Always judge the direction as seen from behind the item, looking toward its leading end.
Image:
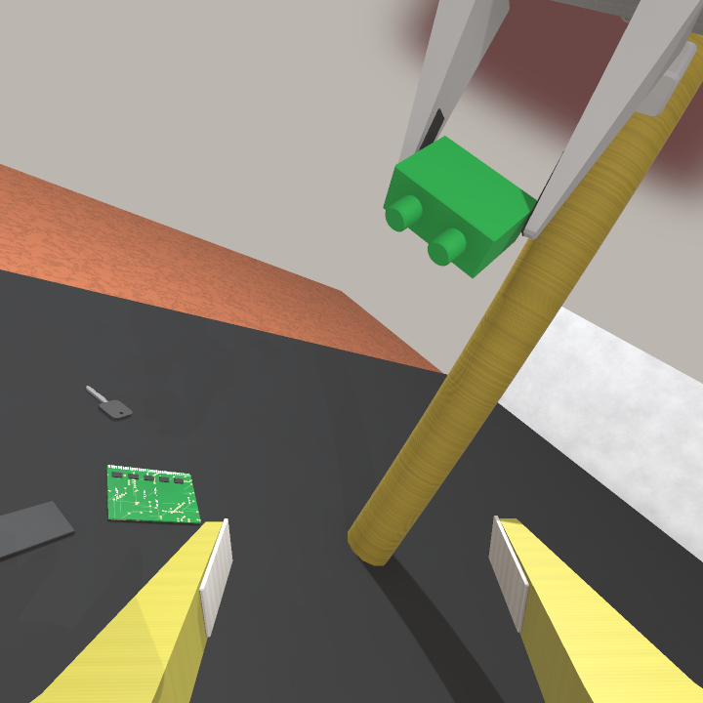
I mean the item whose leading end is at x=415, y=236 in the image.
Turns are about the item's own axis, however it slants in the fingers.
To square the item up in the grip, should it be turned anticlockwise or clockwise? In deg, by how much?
clockwise, 10°
